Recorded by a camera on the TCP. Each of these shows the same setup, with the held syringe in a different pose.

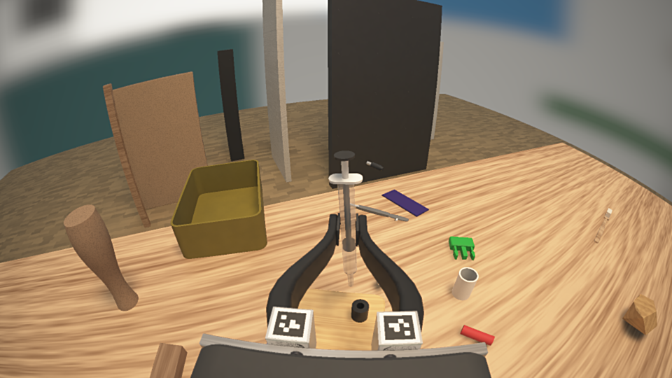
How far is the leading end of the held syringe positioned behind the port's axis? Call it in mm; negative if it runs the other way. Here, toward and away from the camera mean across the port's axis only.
+18.4
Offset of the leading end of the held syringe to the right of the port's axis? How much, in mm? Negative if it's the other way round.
-8.6
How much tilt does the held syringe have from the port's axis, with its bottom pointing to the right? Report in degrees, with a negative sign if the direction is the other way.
+4
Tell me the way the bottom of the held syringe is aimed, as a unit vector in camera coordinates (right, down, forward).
[0.06, 0.87, 0.50]

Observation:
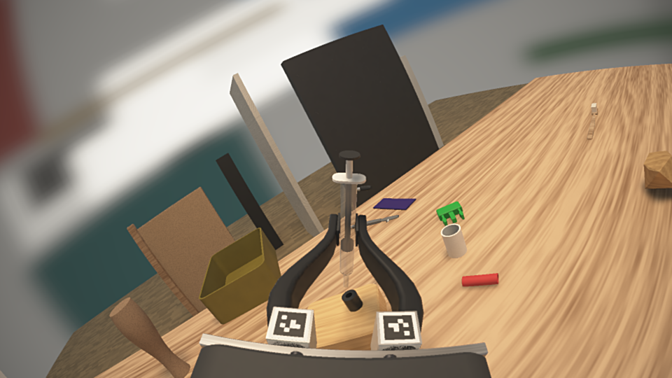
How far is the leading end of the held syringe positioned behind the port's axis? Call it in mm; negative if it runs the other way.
-0.9
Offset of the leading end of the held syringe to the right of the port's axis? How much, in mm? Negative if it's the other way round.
+2.2
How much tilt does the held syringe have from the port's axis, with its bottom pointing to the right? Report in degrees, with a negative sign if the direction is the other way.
-21
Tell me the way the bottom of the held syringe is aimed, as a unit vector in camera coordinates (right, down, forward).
[0.00, 0.87, 0.49]

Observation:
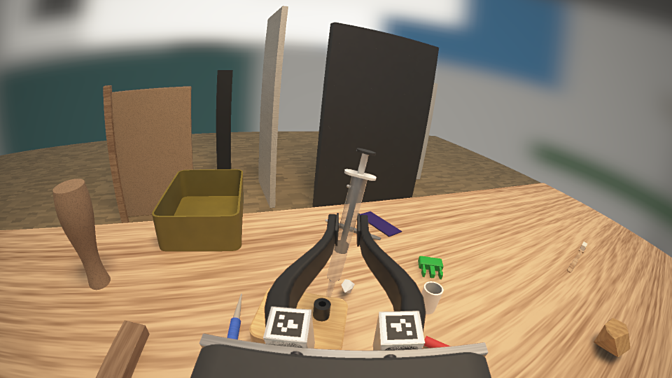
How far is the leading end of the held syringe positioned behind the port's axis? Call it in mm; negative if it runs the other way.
-0.1
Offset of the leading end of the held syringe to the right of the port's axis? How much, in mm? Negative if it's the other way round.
+3.9
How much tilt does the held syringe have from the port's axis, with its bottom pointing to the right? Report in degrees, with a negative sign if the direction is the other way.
-6
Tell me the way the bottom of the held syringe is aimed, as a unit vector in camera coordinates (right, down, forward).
[-0.22, 0.94, 0.27]

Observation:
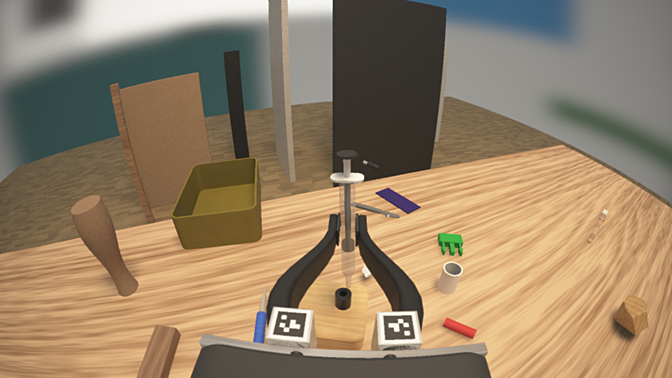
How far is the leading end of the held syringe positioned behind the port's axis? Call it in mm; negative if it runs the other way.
+3.3
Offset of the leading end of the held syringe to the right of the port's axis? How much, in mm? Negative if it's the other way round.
+4.0
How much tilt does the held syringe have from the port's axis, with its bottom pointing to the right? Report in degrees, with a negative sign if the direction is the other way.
+2
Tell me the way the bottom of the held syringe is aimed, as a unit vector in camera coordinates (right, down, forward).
[0.03, 0.88, 0.47]

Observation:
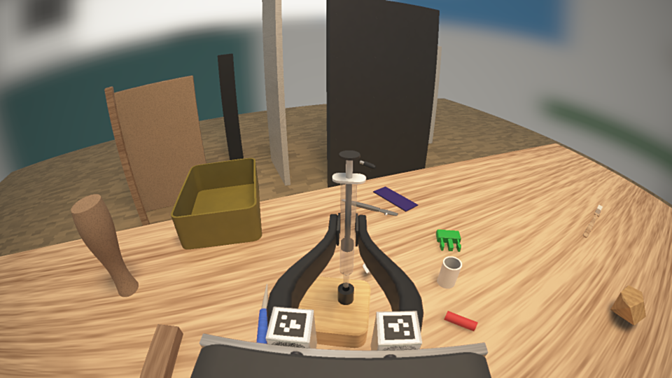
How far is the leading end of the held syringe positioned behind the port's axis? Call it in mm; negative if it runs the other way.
0.0
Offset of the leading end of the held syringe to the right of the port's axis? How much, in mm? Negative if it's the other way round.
-0.1
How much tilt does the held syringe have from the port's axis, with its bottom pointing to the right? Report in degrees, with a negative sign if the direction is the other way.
0
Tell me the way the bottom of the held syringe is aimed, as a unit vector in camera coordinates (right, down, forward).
[0.00, 0.87, 0.49]

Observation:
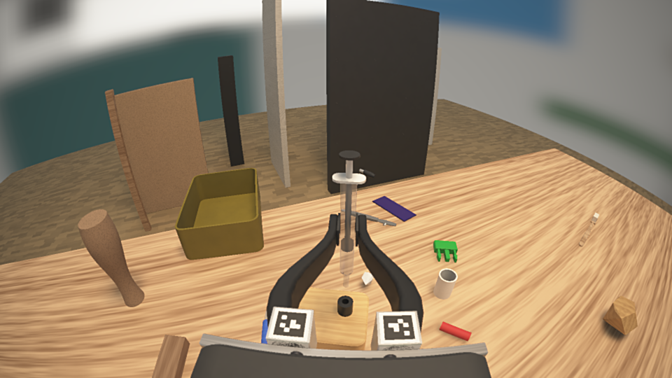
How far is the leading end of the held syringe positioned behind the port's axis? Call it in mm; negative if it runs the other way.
0.0
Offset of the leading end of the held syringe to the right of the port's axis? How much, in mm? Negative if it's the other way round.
0.0
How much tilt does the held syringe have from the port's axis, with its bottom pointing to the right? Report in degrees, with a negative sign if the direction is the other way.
0
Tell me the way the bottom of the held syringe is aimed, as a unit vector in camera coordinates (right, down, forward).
[0.00, 0.87, 0.49]

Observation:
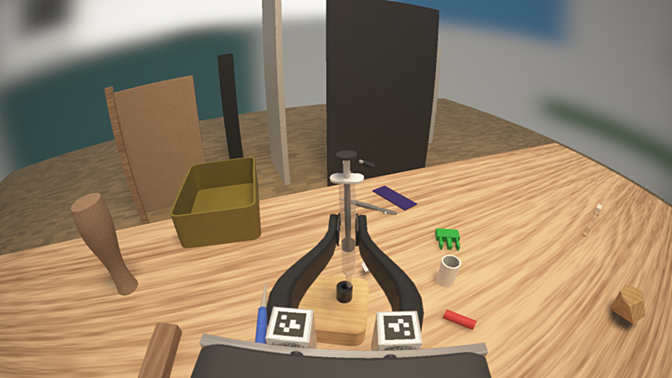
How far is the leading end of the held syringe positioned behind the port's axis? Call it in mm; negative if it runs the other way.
-1.1
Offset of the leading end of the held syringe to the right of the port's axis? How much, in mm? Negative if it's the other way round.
+3.5
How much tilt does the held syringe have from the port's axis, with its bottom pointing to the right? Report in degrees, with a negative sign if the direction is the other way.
+2
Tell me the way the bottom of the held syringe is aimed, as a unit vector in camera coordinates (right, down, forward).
[0.03, 0.87, 0.49]

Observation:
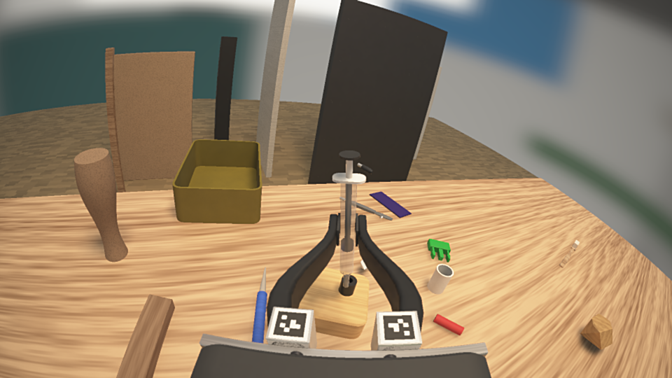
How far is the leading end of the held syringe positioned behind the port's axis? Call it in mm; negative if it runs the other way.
-10.2
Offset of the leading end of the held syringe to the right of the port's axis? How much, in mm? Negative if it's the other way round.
-1.3
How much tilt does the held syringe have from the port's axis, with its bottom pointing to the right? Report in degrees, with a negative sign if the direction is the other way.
+10
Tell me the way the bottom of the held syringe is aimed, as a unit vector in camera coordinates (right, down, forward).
[0.00, 0.87, 0.49]
